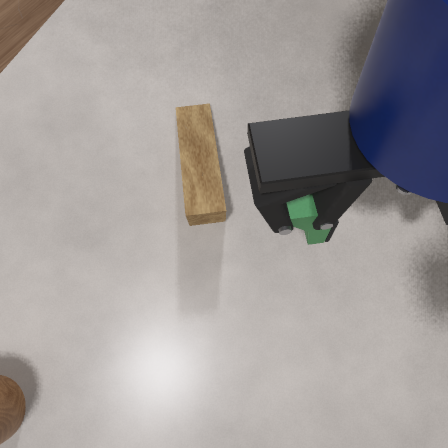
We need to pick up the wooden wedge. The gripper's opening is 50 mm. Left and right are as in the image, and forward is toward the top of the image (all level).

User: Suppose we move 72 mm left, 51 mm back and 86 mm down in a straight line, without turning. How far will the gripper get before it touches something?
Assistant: About 103 mm
